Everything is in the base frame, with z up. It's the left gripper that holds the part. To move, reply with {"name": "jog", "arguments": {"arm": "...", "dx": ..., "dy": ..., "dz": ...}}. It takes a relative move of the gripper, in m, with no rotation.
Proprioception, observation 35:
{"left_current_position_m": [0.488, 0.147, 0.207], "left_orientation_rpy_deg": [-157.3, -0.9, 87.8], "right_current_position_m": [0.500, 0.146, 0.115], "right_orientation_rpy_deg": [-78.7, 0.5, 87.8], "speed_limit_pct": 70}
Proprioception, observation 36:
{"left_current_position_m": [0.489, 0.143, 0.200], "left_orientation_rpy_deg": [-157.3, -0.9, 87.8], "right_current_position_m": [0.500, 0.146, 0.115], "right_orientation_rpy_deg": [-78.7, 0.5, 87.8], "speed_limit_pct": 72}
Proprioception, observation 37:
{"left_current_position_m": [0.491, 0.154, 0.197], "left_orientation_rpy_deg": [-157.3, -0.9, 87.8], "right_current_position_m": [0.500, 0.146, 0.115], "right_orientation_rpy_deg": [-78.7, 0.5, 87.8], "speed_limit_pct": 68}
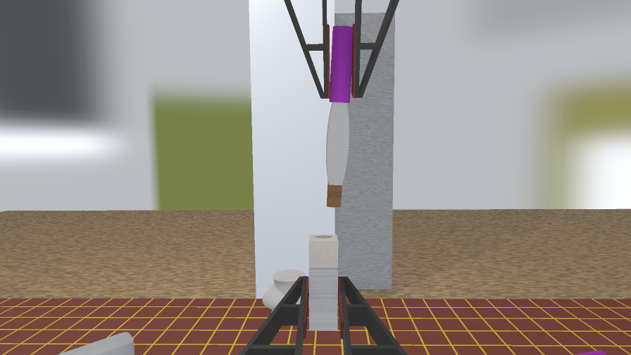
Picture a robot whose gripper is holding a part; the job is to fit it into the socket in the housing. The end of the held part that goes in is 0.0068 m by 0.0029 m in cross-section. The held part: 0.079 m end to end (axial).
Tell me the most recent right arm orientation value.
[-78.7, 0.5, 87.8]

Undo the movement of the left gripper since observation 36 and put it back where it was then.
{"name": "jog", "arguments": {"arm": "left", "dx": -0.002, "dy": -0.011, "dz": 0.003}}

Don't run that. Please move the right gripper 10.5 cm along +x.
{"name": "jog", "arguments": {"arm": "right", "dx": 0.105, "dy": 0.000, "dz": 0.000}}
